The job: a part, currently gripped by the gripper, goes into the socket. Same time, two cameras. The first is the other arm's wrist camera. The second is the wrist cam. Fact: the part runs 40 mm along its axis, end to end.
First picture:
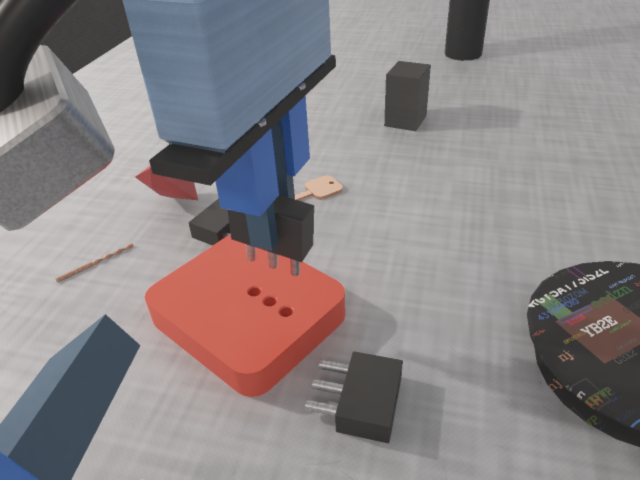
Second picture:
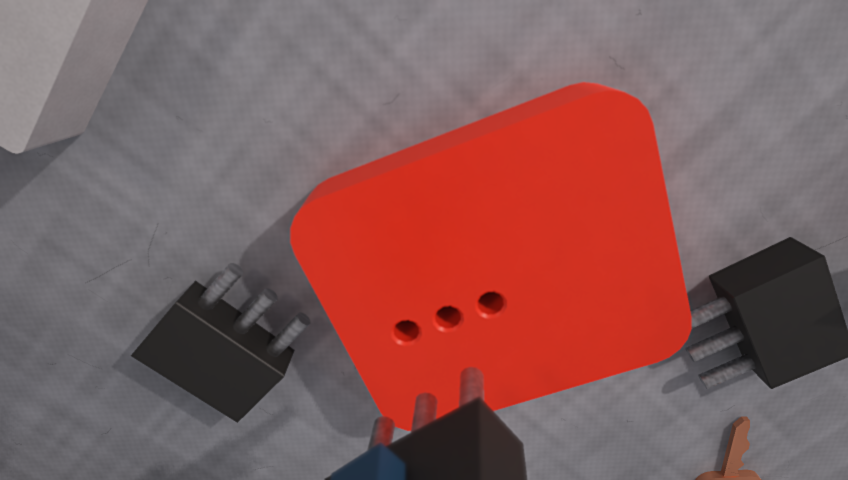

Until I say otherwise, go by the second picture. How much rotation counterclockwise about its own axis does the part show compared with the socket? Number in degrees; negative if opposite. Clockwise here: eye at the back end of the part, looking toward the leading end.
17.7
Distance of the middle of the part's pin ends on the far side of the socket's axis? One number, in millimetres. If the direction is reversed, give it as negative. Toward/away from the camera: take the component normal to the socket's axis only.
2.1
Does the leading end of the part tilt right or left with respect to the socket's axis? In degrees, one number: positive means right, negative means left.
5.5
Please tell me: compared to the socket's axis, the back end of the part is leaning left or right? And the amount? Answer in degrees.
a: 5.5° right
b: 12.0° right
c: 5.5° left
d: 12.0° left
c
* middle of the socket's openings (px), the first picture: (269, 300)
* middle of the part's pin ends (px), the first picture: (273, 265)
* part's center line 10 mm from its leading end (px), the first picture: (272, 250)
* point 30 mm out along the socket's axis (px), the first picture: (263, 258)
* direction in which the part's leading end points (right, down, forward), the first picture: [-0.03, 0.73, 0.68]
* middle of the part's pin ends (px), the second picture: (426, 401)
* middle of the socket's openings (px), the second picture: (448, 318)
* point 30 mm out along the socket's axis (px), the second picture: (455, 396)
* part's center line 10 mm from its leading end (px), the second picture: (422, 437)
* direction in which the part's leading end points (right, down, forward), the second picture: [0.09, -0.42, 0.90]
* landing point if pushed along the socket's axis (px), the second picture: (425, 326)
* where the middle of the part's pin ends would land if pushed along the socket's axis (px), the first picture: (278, 306)
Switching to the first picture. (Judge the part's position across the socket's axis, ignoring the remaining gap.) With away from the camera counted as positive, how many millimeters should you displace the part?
4.9 mm
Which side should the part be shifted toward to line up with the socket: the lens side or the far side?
the far side
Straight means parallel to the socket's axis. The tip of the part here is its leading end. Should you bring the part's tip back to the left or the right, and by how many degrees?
The right, 3.3°
